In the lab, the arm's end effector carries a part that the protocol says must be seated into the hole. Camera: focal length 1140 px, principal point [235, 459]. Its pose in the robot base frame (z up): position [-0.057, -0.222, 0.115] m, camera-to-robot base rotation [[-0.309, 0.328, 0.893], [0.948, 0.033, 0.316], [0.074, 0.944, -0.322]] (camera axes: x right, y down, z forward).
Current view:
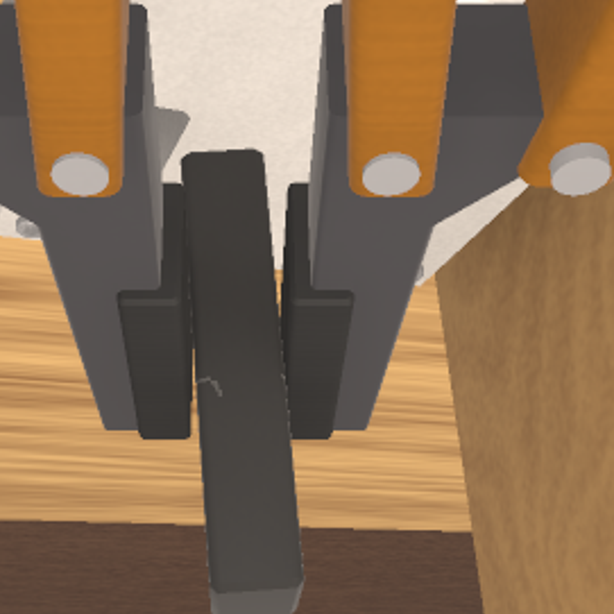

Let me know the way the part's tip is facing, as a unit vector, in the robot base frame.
[0.00, 0.00, -1.00]
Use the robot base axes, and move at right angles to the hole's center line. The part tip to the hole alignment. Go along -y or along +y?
-y
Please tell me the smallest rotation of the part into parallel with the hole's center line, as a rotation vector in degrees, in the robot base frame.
[0, 0, 0]
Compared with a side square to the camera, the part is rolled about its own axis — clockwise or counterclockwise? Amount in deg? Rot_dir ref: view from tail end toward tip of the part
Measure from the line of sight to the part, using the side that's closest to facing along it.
Clockwise, 2°
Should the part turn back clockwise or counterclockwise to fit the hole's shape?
clockwise
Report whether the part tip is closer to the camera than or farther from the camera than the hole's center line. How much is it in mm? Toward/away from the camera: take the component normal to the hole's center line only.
Closer, 4.4 mm
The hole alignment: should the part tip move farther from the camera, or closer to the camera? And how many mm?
Farther, 4.4 mm
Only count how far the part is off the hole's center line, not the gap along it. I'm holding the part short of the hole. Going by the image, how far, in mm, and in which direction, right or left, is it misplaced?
11.0 mm, right
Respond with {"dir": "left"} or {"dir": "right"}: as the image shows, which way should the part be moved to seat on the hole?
{"dir": "left"}
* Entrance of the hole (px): [131, 148]
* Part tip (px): [222, 186]
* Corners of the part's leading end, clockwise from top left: [187, 152], [256, 148], [253, 217], [191, 220]
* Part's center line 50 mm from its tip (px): [254, 587]
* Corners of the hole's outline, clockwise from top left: [107, 98], [194, 113], [151, 191], [72, 180]
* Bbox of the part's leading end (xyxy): [187, 148, 256, 220]
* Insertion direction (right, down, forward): [-0.07, -0.94, 0.32]
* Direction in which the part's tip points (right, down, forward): [-0.07, -0.94, 0.32]
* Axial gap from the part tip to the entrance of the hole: 9.2 mm
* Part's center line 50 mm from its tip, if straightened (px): [254, 587]
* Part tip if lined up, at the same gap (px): [134, 211]
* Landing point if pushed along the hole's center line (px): [216, 122]
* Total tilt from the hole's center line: 0°
